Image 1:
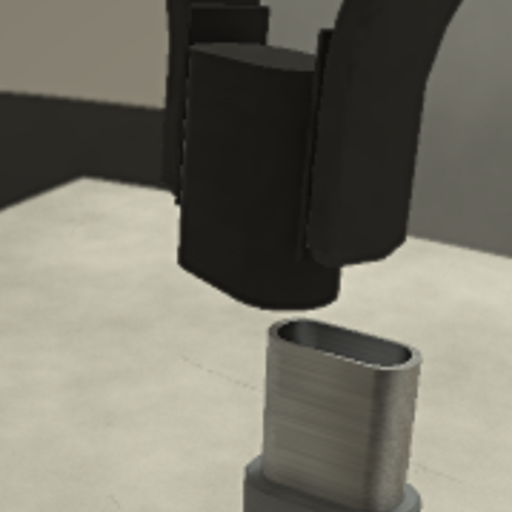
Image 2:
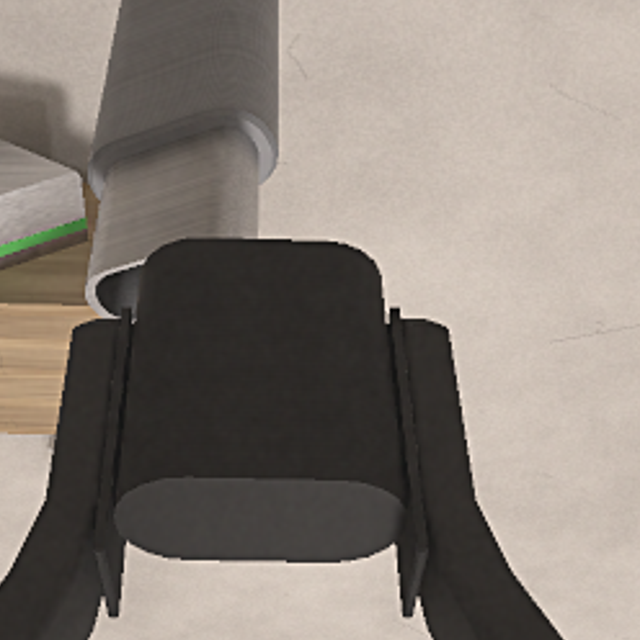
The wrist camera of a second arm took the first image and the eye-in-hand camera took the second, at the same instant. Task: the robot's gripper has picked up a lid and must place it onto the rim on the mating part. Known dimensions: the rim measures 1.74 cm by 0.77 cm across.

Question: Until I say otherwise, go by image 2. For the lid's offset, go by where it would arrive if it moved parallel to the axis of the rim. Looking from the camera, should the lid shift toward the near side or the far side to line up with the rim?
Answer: Far side
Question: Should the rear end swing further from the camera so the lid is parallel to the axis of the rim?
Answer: No
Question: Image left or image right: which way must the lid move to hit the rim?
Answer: Image left
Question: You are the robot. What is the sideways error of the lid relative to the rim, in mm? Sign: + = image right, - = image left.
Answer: +8 mm
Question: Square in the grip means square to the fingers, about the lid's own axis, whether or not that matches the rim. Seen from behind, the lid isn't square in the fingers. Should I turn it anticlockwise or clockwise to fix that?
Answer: anticlockwise
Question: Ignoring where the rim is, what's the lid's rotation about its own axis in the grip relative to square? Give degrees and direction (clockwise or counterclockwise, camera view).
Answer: 2° clockwise
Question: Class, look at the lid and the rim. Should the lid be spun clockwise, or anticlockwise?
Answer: anticlockwise
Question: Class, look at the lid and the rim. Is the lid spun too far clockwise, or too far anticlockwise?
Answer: clockwise
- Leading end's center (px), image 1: (255, 278)
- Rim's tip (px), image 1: (343, 342)
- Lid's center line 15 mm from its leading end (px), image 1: (266, 142)
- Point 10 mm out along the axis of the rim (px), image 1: (351, 254)
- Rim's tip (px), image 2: (170, 283)
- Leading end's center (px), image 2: (260, 283)
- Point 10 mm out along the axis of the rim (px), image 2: (162, 362)
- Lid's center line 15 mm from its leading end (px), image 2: (260, 421)
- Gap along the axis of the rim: 5 mm
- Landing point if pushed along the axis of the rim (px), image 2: (261, 241)
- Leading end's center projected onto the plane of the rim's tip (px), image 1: (253, 325)
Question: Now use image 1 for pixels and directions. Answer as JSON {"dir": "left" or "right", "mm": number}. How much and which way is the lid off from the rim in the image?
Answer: {"dir": "left", "mm": 10}
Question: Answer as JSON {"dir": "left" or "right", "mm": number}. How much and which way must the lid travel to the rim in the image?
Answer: {"dir": "right", "mm": 10}
